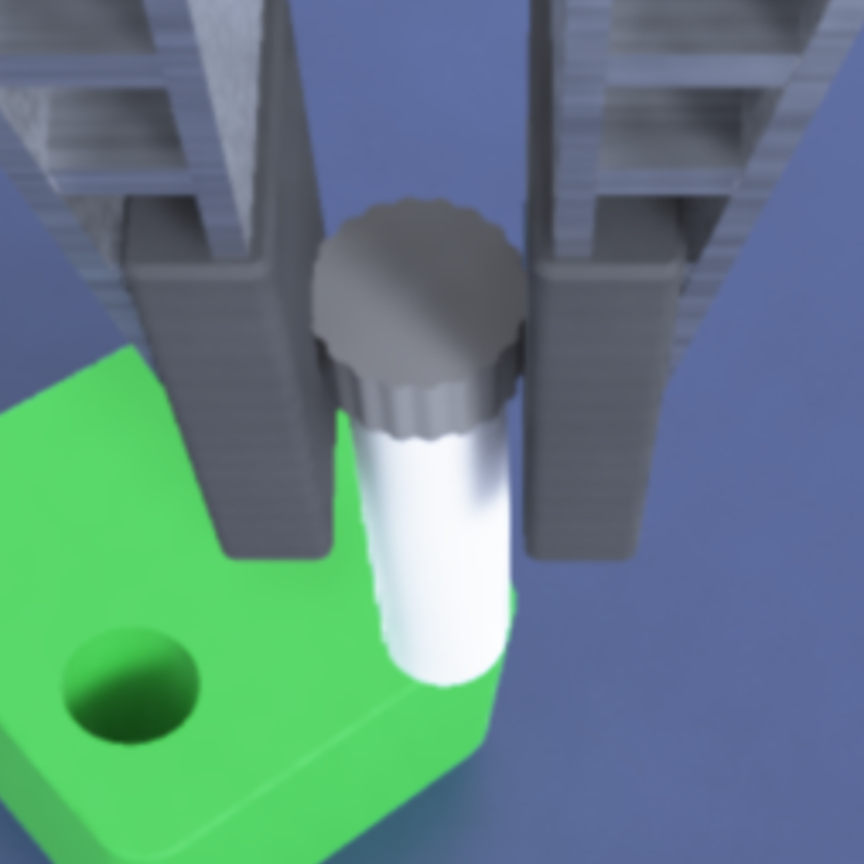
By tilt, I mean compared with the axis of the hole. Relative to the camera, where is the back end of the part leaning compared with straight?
Toward the camera

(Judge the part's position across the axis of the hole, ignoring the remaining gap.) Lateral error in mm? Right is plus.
28.7 mm

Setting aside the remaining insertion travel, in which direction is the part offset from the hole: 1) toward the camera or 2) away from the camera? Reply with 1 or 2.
1

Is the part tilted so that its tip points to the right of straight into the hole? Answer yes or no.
yes
